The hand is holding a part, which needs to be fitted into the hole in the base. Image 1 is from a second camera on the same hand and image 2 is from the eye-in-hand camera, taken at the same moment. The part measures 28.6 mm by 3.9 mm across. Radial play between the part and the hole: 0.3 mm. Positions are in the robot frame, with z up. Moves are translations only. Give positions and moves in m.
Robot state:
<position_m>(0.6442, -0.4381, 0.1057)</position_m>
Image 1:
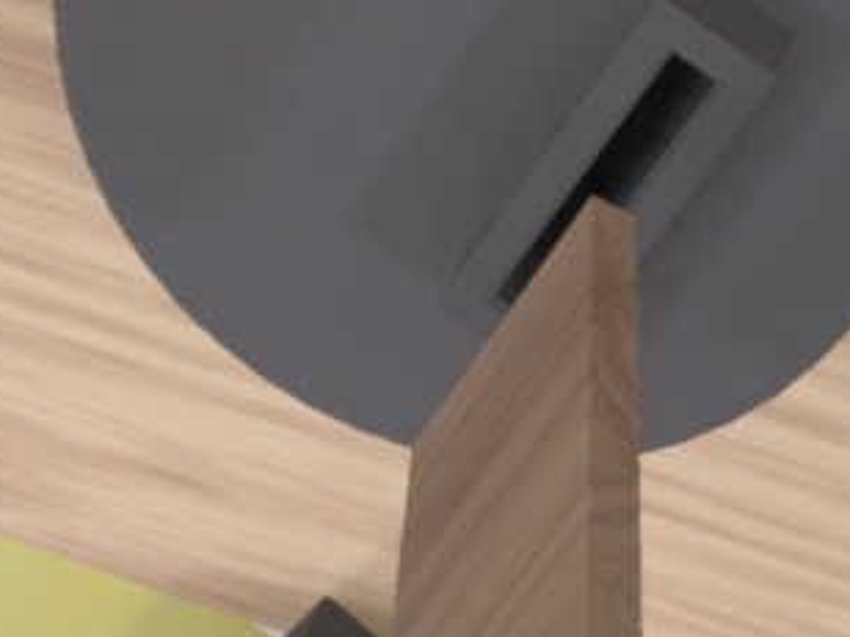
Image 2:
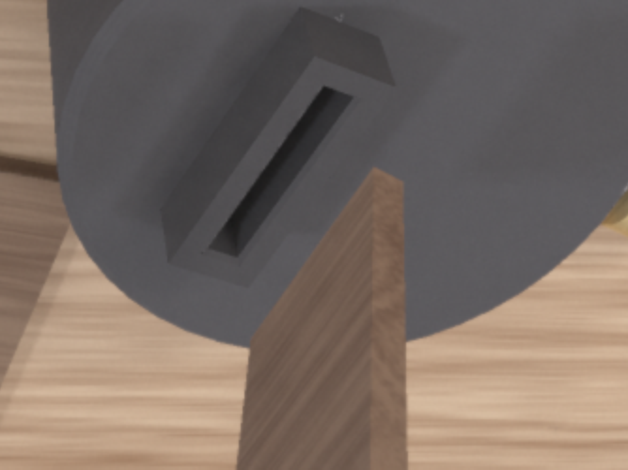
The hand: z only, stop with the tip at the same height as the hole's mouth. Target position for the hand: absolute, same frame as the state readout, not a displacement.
(0.6442, -0.4381, 0.0867)
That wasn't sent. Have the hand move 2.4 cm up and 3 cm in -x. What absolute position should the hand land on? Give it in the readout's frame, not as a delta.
(0.6142, -0.4381, 0.1297)
